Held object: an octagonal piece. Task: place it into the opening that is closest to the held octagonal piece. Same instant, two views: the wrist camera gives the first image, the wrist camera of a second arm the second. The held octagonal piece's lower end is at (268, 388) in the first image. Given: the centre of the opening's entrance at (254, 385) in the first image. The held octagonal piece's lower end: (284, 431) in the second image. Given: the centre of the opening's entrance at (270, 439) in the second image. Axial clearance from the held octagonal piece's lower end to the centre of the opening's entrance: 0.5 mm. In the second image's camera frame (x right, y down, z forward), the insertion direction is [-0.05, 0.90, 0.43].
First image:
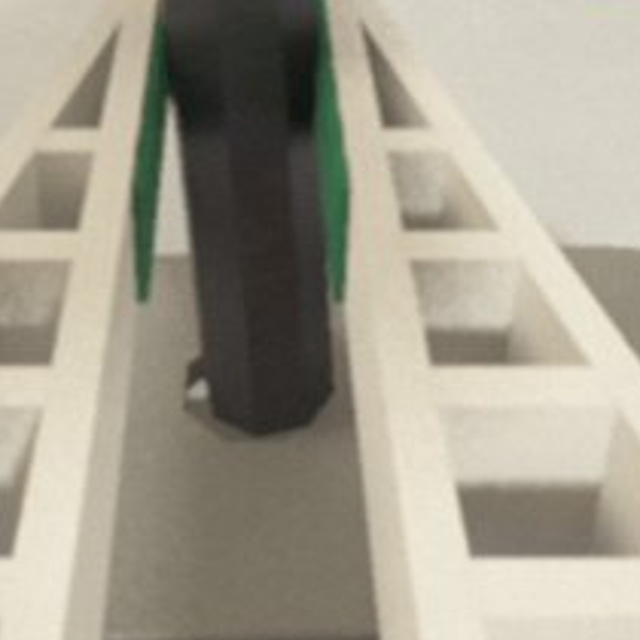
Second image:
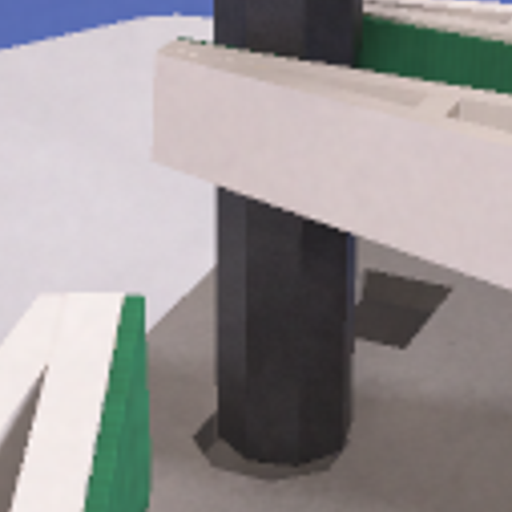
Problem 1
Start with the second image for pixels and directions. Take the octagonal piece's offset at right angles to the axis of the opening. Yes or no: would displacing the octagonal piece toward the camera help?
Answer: Yes
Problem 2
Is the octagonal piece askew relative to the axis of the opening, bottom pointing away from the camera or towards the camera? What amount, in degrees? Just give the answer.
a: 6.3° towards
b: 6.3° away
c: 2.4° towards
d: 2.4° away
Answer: d
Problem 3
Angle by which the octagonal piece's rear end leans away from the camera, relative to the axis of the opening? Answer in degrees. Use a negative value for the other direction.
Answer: -2.4
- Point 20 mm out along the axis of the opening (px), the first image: (250, 246)
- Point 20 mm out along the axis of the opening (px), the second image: (277, 275)
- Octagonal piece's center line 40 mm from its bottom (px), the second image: (288, 96)
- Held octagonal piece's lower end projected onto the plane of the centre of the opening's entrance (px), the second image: (284, 435)
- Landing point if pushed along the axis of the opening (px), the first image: (268, 391)
